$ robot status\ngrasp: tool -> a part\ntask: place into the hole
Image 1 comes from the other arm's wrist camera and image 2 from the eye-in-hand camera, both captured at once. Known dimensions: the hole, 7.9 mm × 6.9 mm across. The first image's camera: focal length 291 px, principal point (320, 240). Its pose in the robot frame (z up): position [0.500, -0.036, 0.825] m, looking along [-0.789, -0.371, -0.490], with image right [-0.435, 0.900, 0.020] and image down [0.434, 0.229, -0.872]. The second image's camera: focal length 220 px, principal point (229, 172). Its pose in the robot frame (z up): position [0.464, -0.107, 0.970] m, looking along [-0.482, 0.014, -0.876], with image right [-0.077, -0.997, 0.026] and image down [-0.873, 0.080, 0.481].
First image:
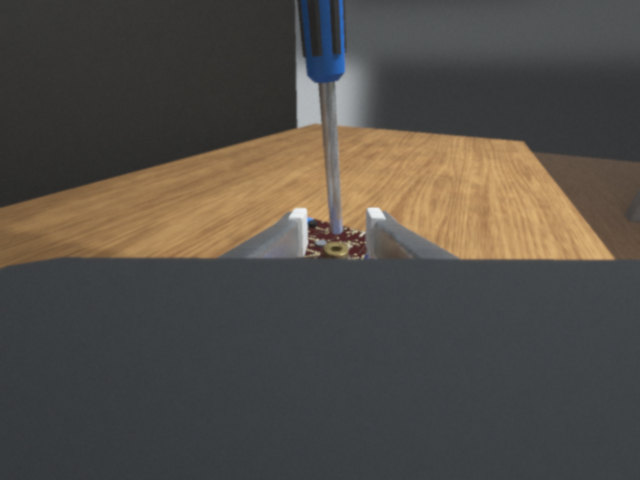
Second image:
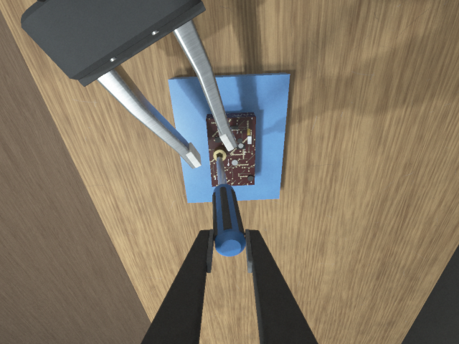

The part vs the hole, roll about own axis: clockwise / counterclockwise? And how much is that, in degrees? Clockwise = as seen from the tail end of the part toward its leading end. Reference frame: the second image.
Hard to tell from this view: somewhere between 17° clockwise and 12° counterclockwise. I'd look again from closer, or from another side.

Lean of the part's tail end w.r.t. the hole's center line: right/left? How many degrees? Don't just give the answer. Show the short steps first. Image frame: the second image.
Leading end at (219, 159)
50 mm back along its center line: (221, 177)
If it were straight, that would be at (218, 182)
The difference has a component of 2.8 px right
At about 1.08 px/mm, that's 2.8 / 1.08 = 2.6 mm
Its tail end leans asin(2.6 / 50) = 3° that way, so its leading end points left
Answer: Right, 3°

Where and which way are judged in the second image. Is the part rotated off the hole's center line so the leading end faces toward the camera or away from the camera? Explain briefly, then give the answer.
Leading end at (219, 159)
50 mm back along its center line: (221, 177)
If it were straight, that would be at (218, 182)
The difference has a component of 5.5 px toward the camera
At about 0.93 px/mm, that's 5.5 / 0.93 = 5.9 mm
Its tail end leans asin(5.9 / 50) = 7° that way, so its leading end points away from the camera
Answer: Away
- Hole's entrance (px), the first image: (336, 248)
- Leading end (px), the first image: (336, 231)
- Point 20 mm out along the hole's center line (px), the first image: (337, 218)
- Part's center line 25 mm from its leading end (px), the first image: (334, 192)
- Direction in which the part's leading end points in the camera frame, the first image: [0.09, 0.83, 0.55]
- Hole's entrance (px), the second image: (219, 155)
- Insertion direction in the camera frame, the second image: [-0.03, -0.48, 0.88]
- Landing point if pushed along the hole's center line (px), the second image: (219, 155)
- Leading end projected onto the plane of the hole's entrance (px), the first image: (335, 248)
